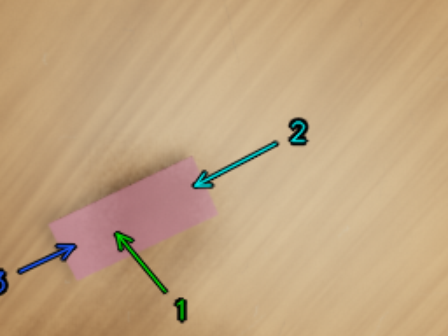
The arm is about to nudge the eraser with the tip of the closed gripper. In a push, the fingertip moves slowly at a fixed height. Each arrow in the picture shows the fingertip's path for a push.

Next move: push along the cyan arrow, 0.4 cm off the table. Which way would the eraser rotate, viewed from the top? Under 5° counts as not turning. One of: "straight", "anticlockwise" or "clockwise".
straight
